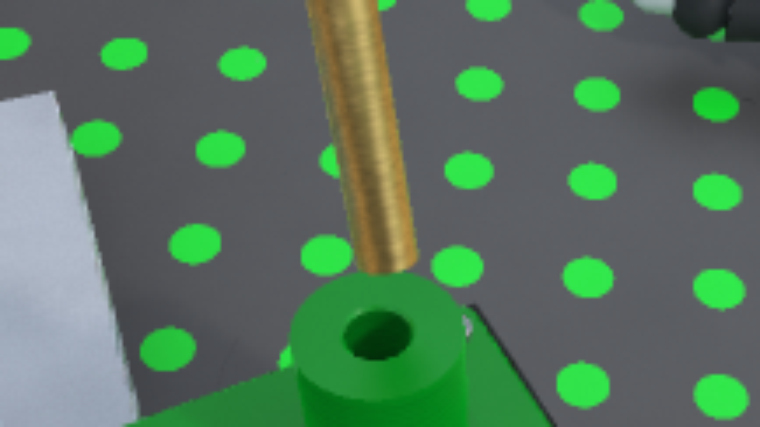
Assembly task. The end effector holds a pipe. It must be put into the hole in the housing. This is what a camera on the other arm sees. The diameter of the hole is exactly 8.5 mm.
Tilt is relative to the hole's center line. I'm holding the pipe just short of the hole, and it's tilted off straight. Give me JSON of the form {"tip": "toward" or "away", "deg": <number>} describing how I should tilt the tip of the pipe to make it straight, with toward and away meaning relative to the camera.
{"tip": "away", "deg": 21}
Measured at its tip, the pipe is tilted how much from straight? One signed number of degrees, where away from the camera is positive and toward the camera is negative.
-21°
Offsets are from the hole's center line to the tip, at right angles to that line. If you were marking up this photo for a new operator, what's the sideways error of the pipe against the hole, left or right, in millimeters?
Right, 2.2 mm
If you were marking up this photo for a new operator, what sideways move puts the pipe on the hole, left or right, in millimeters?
Left, 2.2 mm
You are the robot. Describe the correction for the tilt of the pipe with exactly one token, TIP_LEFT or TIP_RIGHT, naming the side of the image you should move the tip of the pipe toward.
TIP_LEFT
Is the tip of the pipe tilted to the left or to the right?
The tip is tilted to the right.
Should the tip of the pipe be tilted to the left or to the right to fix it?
The tip should be tilted to the left.
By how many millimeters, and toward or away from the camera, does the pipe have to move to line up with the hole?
1.8 mm toward the camera.
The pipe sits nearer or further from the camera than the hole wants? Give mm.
Further, 1.8 mm.
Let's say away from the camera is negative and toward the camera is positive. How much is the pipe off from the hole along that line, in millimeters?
-1.8 mm
